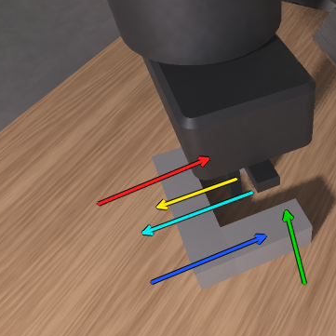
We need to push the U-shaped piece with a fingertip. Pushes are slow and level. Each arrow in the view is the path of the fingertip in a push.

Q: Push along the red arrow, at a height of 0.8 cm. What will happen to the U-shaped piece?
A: It slides, and turns clockwise by about 30° (seen from above).
